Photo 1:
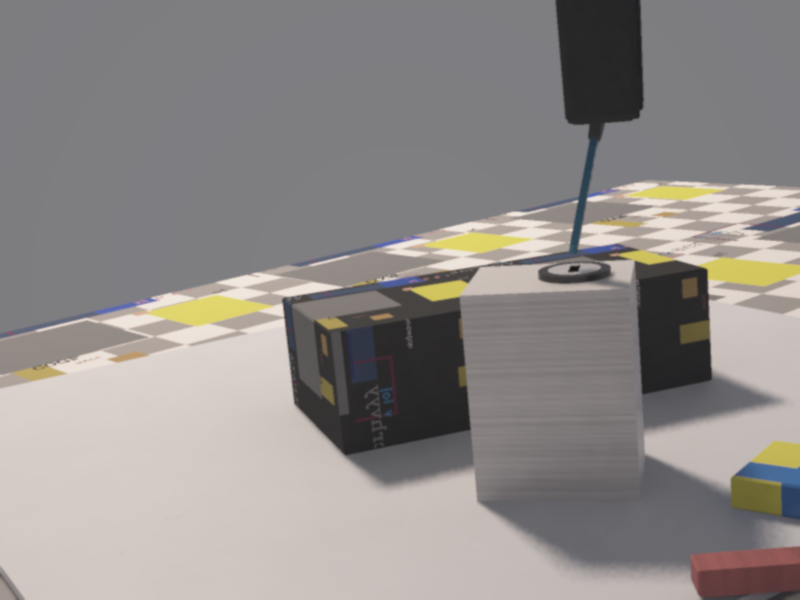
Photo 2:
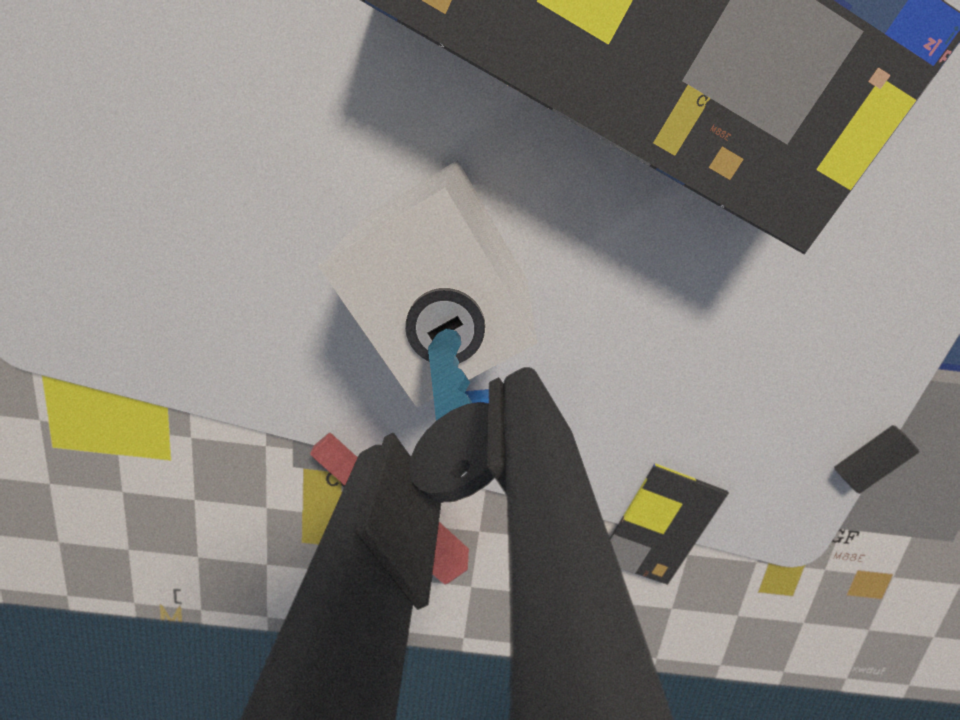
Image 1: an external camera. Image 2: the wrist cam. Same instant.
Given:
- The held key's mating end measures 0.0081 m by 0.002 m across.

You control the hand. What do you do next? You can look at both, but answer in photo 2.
Tilt the held key's back end 10° left and 10° towards the camera, pivoting on its tip. Then push it straight in.
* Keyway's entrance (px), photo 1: [574, 268]
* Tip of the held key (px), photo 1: [572, 252]
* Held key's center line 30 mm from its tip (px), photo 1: [594, 141]
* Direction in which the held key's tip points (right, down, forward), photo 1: [-0.15, 0.96, 0.25]
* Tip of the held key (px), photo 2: [444, 334]
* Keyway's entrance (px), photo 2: [445, 328]
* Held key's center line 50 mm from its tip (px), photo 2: [466, 484]
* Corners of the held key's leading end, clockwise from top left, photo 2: [437, 334], [446, 329], [450, 335], [441, 340]
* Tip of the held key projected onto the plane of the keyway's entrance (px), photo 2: [445, 328]
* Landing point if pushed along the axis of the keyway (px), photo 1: [573, 268]
